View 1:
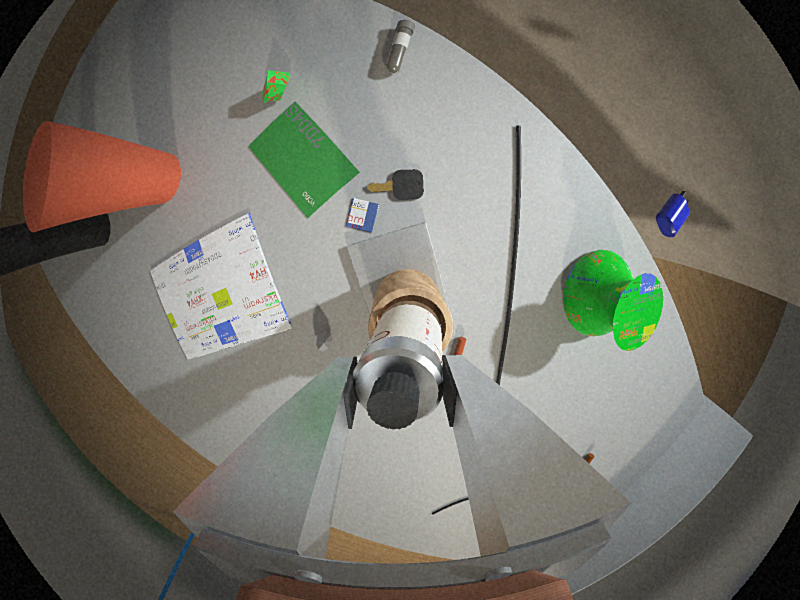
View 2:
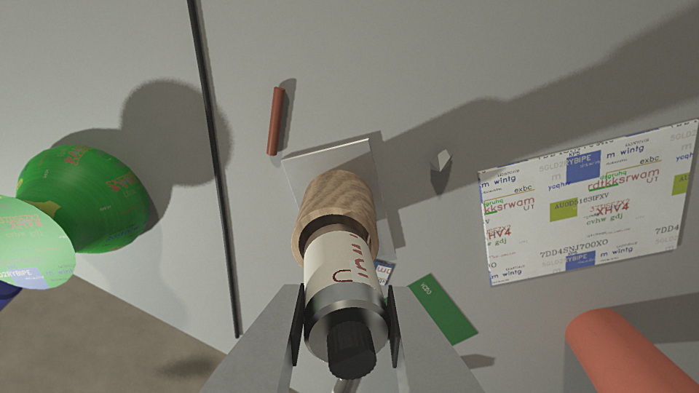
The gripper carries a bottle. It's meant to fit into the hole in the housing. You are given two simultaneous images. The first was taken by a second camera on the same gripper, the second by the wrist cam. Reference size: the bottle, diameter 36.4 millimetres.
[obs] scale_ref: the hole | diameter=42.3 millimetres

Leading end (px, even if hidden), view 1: (409, 329)
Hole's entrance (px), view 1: (410, 329)
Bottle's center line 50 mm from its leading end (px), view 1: (399, 374)
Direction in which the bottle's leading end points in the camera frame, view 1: [0.13, -0.28, 0.95]
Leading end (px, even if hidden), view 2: (336, 249)
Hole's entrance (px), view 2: (335, 246)
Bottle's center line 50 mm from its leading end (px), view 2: (345, 314)
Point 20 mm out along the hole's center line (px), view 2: (333, 267)
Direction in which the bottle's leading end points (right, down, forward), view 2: [-0.12, -0.43, 0.90]
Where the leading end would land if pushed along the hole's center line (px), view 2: (336, 247)
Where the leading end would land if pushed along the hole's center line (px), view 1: (409, 328)
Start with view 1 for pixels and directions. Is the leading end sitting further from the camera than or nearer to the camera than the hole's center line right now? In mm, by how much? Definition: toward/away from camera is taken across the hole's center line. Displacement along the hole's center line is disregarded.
Nearer, 0.9 mm
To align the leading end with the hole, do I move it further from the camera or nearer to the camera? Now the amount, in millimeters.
Further, 0.9 mm
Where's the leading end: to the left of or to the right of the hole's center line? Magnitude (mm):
Left, 0.6 mm
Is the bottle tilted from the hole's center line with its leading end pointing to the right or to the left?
Right
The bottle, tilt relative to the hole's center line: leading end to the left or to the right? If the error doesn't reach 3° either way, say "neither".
Right
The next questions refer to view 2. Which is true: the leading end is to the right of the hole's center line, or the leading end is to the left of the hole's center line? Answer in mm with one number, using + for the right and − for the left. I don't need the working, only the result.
0.8
